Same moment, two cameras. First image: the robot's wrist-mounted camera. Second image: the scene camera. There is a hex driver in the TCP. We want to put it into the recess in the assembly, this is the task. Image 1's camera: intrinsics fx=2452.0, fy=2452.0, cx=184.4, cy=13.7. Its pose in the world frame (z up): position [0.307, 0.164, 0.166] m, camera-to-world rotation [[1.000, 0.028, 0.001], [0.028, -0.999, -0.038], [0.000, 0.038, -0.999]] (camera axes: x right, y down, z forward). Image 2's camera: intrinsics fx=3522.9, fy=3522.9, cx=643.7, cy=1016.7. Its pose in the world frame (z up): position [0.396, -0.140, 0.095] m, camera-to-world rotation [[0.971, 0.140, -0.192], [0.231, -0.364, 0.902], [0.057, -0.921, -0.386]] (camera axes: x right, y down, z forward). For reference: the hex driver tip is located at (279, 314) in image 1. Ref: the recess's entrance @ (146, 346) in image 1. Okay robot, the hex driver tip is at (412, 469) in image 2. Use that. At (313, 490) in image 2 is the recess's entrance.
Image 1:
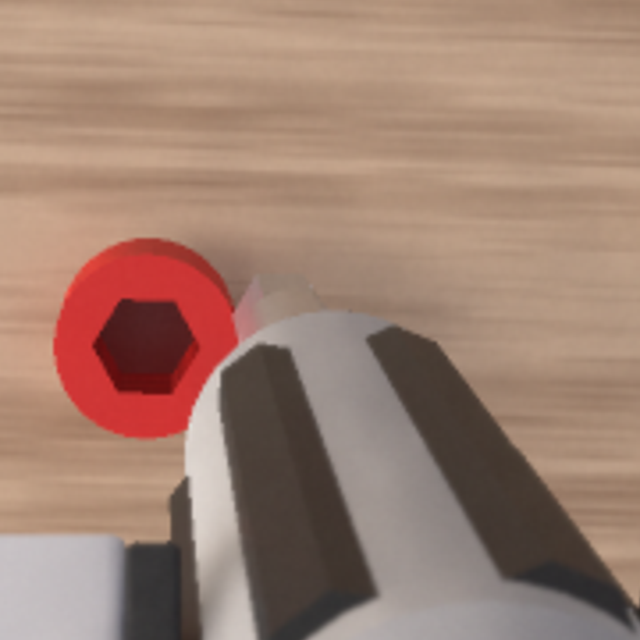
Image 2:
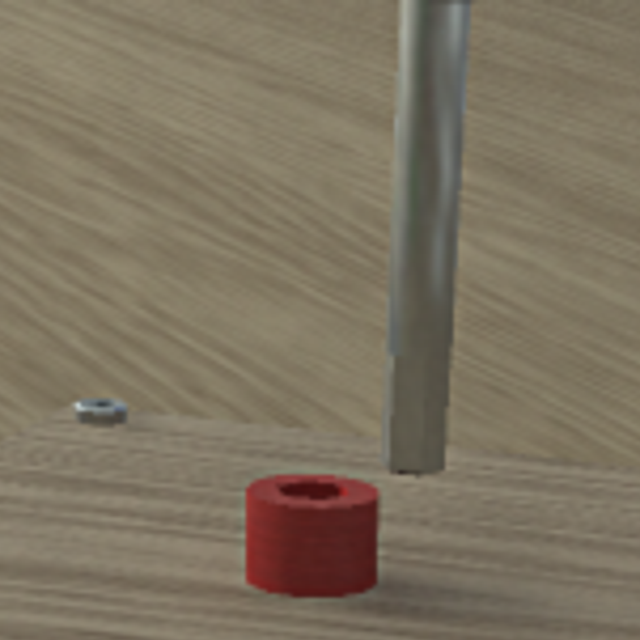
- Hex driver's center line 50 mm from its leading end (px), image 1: (350, 503)

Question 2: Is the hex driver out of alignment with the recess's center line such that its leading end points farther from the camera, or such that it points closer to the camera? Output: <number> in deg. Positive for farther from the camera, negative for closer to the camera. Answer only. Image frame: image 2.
0
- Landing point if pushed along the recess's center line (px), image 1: (278, 308)
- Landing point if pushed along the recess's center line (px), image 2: (411, 494)
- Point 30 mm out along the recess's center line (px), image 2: (320, 129)

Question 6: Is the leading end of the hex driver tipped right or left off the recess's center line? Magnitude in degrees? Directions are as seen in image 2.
Left, 1 degree
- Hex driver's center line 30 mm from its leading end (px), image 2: (430, 107)

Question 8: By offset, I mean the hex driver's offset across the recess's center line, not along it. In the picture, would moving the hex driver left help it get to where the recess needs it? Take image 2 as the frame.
Yes
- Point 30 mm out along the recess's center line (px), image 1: (136, 454)
